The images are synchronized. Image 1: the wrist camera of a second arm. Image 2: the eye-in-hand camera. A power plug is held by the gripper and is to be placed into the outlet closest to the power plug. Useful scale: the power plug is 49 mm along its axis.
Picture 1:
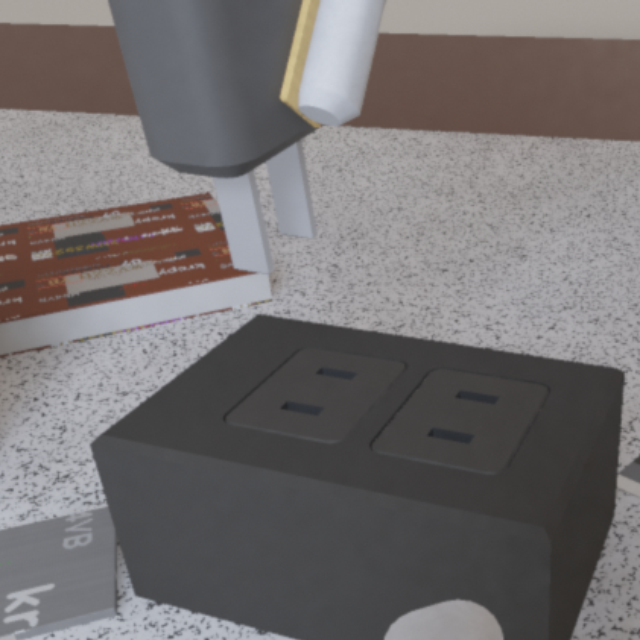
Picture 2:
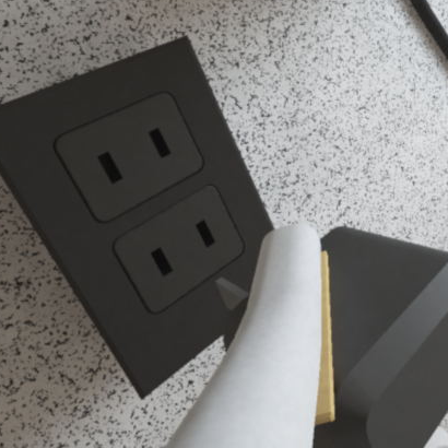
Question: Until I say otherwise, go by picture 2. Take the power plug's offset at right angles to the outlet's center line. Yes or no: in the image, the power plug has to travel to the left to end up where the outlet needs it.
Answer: Yes

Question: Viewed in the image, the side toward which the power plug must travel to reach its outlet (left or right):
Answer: Left

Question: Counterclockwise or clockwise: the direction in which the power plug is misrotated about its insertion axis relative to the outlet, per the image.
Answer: clockwise

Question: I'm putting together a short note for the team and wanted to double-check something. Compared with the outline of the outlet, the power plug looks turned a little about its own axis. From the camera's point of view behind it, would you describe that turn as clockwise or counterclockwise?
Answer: Clockwise

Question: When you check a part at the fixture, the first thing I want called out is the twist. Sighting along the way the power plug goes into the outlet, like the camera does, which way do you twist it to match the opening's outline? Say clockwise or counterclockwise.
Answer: counterclockwise

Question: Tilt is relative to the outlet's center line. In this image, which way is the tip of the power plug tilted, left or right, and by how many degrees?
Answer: Left, 4.4 degrees

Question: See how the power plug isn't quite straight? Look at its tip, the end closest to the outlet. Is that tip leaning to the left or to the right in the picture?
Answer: Left

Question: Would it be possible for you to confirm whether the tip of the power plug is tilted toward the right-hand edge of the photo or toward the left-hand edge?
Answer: It is tilted toward the left-hand edge.

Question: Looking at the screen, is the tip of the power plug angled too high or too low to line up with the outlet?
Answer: Too low

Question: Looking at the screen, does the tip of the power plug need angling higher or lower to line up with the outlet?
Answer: Higher

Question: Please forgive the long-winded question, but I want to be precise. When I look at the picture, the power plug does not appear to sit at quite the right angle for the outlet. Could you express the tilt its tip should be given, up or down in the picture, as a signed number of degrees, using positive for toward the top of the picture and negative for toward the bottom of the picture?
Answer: +2.2°

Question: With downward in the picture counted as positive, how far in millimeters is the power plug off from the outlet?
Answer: -1.0 mm

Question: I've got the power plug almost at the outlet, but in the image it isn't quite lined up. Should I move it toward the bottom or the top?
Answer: bottom
